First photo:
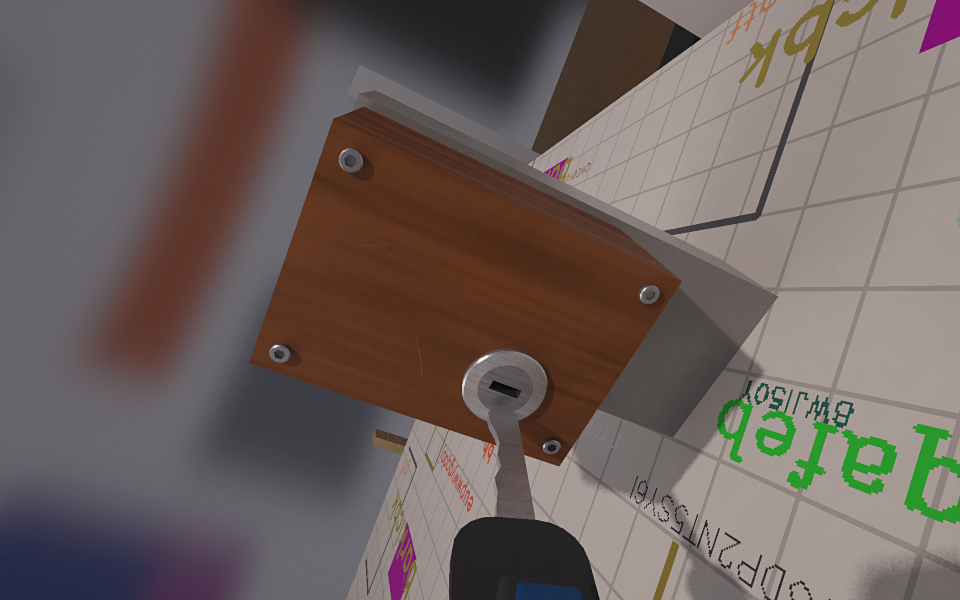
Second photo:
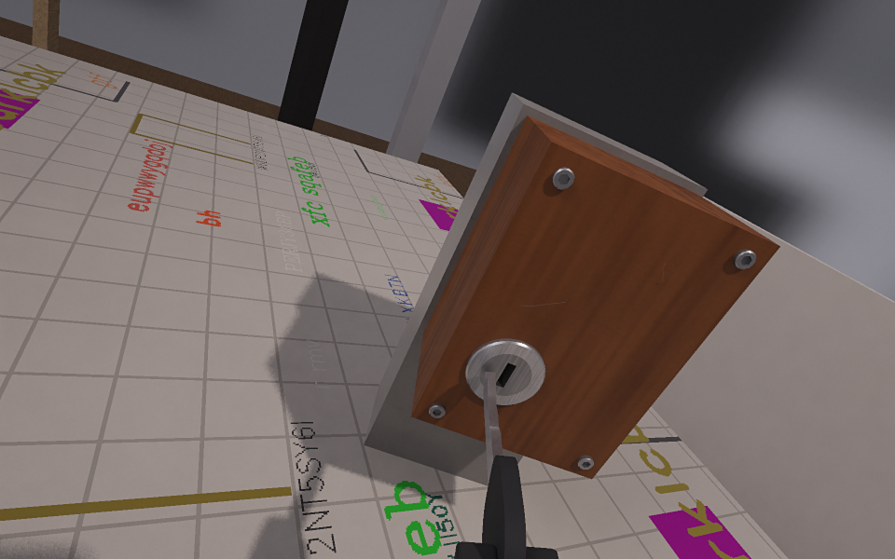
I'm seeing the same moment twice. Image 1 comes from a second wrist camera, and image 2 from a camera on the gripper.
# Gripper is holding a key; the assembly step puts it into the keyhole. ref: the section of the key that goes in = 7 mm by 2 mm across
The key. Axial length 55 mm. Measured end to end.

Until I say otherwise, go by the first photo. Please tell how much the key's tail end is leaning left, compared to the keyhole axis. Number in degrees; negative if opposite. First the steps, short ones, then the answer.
Tip at (500, 409)
30 mm back along its center line: (513, 511)
If it were straight, that would be at (518, 511)
The difference has a component of 5.5 px left
At about 5.64 px/mm, that's 5.5 / 5.64 = 1.0 mm
Its tail end leans asin(1.0 / 30) = 2° that way, so its tip points right
Answer: 2
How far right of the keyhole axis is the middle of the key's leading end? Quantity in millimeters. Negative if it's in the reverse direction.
-2.0
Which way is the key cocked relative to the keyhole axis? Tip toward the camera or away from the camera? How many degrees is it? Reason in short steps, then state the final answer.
If it were straight, the key would be seen about 37° from end-on
It's seen about 36° from end-on
Its tail end leans 37 - 36 = 1° toward the camera, so its tip points away from the camera
Answer: Away, 1°
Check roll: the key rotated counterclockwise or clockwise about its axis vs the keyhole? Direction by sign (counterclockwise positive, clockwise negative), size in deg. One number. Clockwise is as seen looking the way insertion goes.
17
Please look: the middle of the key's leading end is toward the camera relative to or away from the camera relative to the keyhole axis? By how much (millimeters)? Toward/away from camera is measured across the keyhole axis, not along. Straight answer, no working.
Away, 4.0 mm
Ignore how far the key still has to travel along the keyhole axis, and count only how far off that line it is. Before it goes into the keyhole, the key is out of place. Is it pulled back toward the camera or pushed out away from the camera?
Pushed out
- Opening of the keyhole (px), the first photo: (505, 389)
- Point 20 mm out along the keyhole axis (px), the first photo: (517, 447)
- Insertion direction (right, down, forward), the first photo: [-0.07, -0.40, 0.91]
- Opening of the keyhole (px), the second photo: (505, 375)
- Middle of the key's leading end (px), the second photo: (488, 375)
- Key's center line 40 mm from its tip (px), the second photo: (499, 516)
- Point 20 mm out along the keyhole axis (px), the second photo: (512, 434)
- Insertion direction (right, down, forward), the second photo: [0.03, -0.44, 0.90]
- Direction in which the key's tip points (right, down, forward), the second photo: [0.03, -0.41, 0.91]
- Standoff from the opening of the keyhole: 1.7 mm
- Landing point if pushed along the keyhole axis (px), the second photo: (488, 371)
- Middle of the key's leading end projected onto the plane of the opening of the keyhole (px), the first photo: (499, 405)
